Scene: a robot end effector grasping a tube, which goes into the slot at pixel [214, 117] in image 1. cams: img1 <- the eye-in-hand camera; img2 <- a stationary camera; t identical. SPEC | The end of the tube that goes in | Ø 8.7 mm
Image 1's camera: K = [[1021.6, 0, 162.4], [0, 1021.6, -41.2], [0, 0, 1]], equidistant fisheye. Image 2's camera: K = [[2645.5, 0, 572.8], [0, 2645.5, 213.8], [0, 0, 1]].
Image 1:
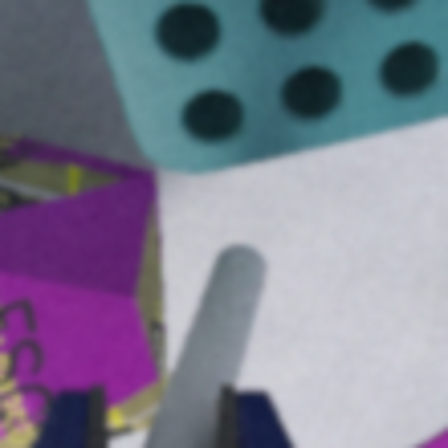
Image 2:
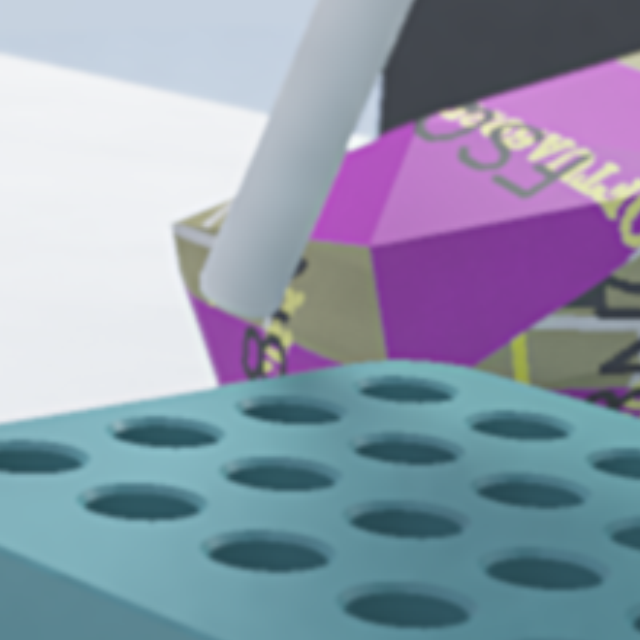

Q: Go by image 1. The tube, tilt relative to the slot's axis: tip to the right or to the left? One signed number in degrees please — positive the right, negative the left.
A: 10

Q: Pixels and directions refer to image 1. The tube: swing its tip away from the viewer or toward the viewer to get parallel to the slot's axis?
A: toward

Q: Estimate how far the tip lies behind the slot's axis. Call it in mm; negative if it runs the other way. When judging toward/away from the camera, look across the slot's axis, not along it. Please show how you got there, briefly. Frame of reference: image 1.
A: Image 1: tip at (241, 265), slot at (214, 117)
Image 2: tip at (236, 299), slot at (406, 389)
Let g be the gap along the axis, d the offset away from image 1's camera, and s the offset to the right in image 1
s ≈ 2.2 mm
In image 1 it looks 24.3 mm out along the axis: 0.56 g + 0.83 d - 0.01 s = 24.3
In image 2 it looks 7.9 mm out along the axis: 0.97 g + 0.2 d - 0.15 s = 7.9
Solving: g = 2.8 mm, d = 27.4 mm
=> 27.4

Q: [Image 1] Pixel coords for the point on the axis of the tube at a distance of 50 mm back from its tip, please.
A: (183, 441)

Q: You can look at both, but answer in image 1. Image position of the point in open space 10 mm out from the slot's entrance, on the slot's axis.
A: (217, 157)

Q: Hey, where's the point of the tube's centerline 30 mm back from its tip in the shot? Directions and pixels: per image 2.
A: (346, 41)

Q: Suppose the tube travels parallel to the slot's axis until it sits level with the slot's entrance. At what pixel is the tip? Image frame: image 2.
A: (234, 328)

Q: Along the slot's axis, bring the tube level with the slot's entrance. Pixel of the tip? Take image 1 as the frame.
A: (240, 253)

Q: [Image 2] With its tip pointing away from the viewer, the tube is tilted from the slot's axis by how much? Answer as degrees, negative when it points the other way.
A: 9

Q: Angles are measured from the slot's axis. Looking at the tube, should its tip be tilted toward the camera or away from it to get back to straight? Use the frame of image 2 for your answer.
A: toward
